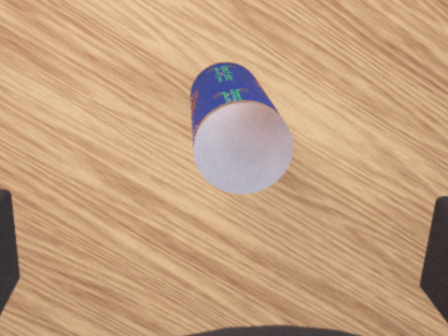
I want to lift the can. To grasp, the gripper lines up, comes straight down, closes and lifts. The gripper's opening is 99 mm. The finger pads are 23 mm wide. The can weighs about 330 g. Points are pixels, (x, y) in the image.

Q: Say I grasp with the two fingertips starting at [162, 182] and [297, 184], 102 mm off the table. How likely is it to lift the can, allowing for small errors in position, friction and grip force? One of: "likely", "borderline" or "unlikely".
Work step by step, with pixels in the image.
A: Way in: clear.
The fingers overlap it by 20 mm from their tips.
They meet a corner or a slope.
That's too steep for friction to hold.
Answer: unlikely
